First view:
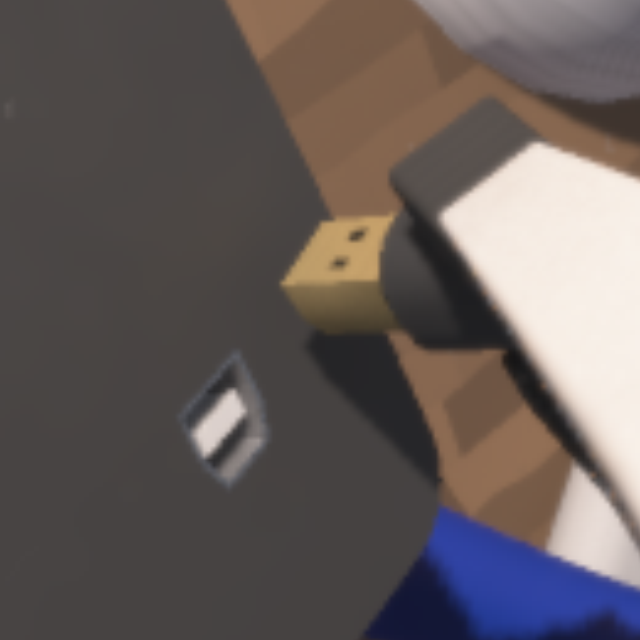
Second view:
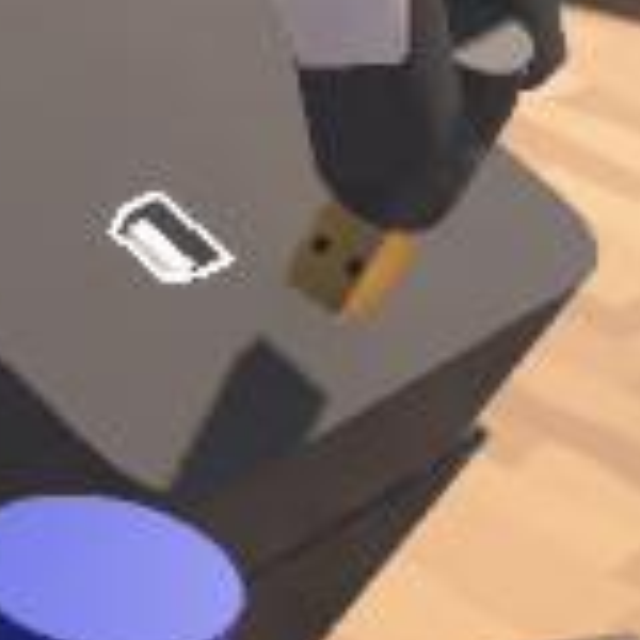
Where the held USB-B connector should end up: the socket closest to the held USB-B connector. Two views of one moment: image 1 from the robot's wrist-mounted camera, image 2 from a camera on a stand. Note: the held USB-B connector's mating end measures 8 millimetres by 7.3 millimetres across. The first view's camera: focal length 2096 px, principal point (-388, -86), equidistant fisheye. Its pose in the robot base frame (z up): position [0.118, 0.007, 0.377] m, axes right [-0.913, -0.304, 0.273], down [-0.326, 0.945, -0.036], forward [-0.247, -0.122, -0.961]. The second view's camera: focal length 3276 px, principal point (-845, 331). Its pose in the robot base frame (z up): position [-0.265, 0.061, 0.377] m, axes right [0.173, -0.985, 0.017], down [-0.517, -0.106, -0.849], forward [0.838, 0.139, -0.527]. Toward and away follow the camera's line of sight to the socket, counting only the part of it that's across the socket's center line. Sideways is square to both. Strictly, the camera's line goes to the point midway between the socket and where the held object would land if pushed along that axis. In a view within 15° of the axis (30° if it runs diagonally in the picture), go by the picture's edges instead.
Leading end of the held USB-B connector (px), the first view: (320, 282)
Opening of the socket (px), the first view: (228, 423)
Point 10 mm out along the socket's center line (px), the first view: (317, 420)
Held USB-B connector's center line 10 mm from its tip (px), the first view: (406, 277)
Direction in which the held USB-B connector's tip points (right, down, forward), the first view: [-0.48, 0.17, 0.86]
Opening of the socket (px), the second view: (165, 240)
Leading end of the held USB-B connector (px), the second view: (328, 285)
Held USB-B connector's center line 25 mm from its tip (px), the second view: (453, 77)
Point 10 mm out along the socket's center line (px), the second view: (214, 165)
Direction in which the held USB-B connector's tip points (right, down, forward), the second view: [-0.19, 0.71, 0.68]
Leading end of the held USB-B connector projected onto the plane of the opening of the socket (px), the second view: (304, 318)
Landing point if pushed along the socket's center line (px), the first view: (280, 286)
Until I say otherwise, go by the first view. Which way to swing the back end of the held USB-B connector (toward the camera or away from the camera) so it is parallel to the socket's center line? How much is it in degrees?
Away, 3°
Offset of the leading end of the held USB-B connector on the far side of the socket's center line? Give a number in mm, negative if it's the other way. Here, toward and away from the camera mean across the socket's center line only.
8
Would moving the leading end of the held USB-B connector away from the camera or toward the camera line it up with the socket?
Toward
